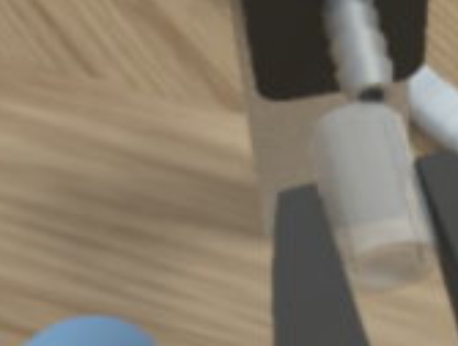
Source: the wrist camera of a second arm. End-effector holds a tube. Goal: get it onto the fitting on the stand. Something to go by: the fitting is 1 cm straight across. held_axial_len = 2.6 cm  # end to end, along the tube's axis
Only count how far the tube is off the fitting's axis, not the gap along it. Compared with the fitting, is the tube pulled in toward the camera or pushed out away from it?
Pulled in

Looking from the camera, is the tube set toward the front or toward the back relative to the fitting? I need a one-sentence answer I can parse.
It is set toward the front.

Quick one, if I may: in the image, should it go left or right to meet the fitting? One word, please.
right

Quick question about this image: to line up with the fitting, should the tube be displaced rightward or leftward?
It should be displaced rightward.
